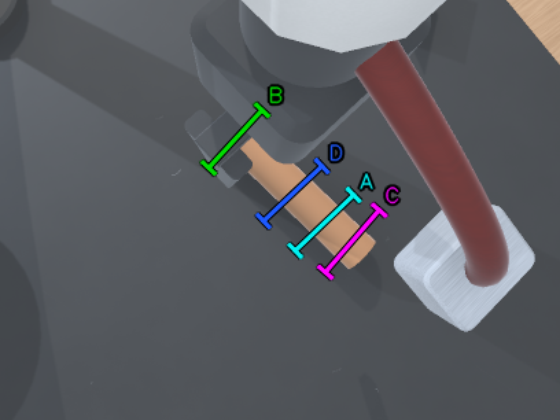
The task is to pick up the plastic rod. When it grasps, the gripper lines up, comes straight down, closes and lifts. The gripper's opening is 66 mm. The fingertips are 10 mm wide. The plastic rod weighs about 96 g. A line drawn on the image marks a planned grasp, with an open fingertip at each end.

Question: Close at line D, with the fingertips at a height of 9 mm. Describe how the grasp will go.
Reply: It's held firmly, and lifts cleanly.
